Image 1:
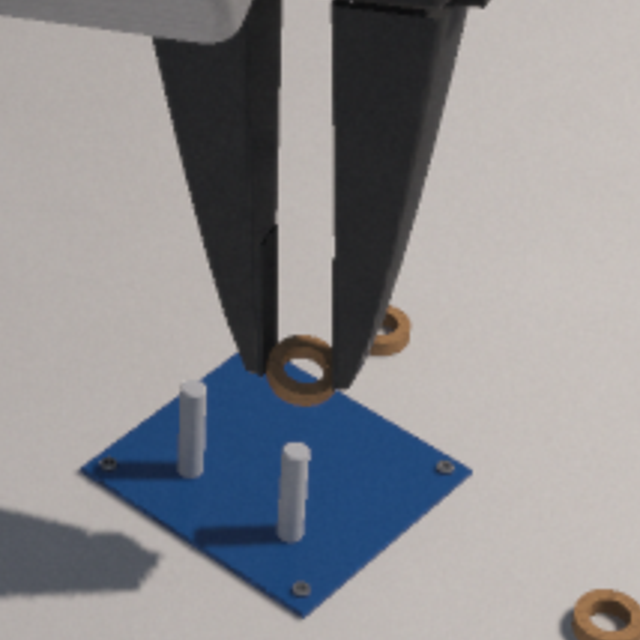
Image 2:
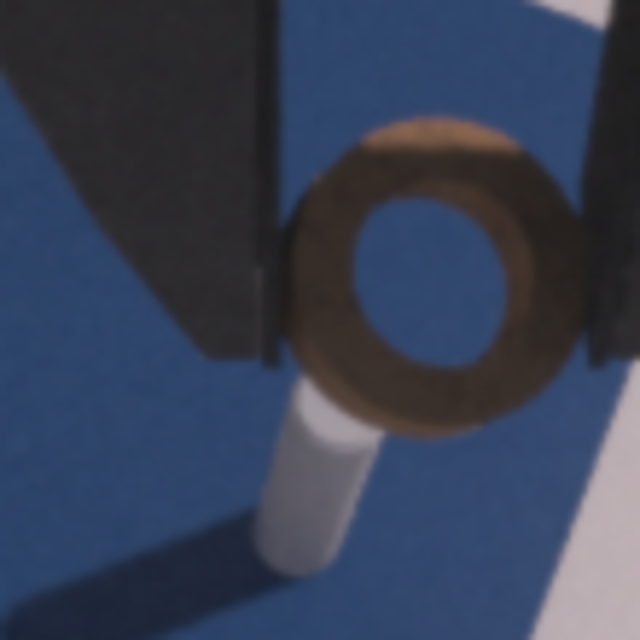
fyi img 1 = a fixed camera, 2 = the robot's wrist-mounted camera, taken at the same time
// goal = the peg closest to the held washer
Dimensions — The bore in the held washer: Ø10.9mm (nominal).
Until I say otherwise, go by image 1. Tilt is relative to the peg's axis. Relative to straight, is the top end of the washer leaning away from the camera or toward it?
It leans 14 degrees toward the camera.
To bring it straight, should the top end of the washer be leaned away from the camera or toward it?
Lean it 14 degrees away from the camera.
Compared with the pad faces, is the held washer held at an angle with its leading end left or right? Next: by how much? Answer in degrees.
Unclear from this view: somewhere between 31 deg left and 3 deg right. A closer look or another angle would help.
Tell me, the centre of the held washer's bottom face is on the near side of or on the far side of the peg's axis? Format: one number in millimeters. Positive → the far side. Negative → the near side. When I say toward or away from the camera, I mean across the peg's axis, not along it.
-3.4
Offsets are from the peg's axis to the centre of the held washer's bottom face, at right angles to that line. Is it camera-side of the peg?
Yes.
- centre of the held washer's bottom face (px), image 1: x=302, y=376
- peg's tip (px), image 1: x=295, y=449
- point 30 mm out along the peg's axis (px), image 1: x=302, y=360
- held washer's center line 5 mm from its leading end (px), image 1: x=304, y=365
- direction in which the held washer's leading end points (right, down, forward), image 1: [-0.07, 0.66, 0.74]
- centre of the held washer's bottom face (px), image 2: x=418, y=289
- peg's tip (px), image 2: x=341, y=403
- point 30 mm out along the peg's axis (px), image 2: x=403, y=222
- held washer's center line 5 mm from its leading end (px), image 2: x=443, y=273
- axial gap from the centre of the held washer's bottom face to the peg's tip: 27.6 mm
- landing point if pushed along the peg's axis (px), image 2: x=359, y=447
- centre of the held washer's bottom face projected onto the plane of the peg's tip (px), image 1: x=296, y=459
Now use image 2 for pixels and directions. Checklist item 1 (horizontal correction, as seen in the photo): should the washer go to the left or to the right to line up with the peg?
Left
